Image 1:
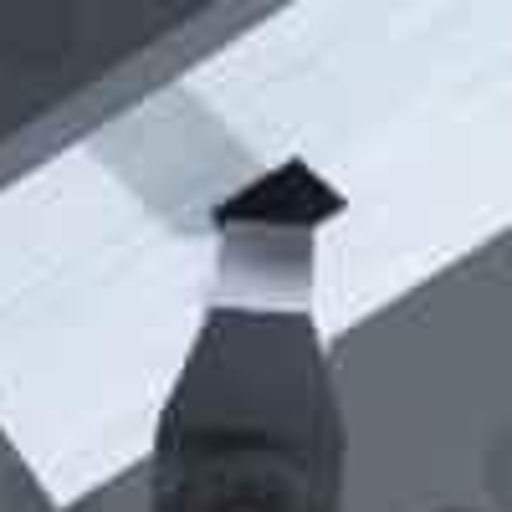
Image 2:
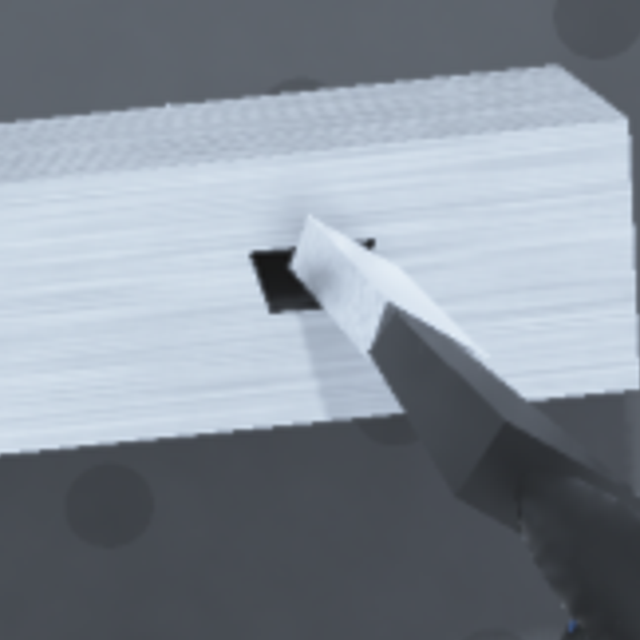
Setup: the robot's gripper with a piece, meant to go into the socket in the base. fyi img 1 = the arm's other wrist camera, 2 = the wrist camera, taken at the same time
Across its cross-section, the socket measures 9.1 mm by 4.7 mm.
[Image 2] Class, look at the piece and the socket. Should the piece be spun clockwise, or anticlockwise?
anticlockwise

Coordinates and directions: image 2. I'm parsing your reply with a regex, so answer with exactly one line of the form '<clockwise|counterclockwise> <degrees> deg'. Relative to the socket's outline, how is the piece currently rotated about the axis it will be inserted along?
clockwise 37 deg

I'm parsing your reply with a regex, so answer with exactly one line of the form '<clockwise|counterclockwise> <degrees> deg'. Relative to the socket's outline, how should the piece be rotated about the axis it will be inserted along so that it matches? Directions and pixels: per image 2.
counterclockwise 37 deg

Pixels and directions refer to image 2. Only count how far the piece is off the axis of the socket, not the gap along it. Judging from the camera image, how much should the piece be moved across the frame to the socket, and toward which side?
1 mm toward the left

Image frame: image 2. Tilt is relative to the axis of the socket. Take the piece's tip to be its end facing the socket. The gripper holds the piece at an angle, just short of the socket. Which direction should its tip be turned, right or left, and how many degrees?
Right, 5 degrees

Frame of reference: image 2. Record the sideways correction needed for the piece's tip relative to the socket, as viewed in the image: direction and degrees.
Right, 5°

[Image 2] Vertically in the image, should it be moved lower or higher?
Lower

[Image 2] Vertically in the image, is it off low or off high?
High

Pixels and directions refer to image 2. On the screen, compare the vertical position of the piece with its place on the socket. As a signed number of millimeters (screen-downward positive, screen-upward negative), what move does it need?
+2 mm
